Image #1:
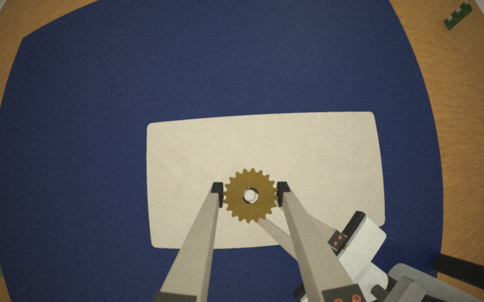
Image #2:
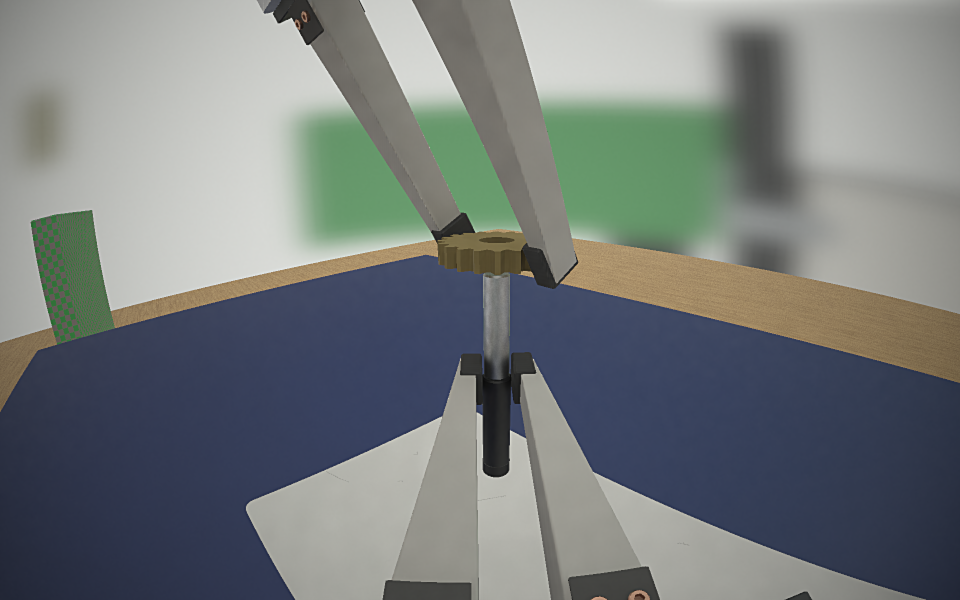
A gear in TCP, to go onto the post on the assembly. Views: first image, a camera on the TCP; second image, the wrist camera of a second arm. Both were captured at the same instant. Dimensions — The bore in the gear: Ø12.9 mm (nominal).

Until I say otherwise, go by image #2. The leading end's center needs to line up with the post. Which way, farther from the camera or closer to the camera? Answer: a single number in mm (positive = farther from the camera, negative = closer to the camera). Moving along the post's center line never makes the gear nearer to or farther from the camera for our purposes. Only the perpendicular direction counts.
0
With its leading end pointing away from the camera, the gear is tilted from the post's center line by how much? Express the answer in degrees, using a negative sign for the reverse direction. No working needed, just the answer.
0.3
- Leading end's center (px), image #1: [250, 195]
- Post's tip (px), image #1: [249, 195]
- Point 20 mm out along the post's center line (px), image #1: [251, 196]
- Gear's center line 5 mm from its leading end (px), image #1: [250, 195]
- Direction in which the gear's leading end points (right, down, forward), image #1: [-0.01, 0.18, 0.98]
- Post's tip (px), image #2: [496, 273]
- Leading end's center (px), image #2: [496, 260]
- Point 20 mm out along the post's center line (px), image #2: [496, 218]
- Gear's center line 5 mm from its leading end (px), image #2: [496, 246]
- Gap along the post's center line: 5 mm
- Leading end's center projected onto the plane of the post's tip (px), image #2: [496, 273]
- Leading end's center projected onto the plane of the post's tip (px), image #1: [249, 195]
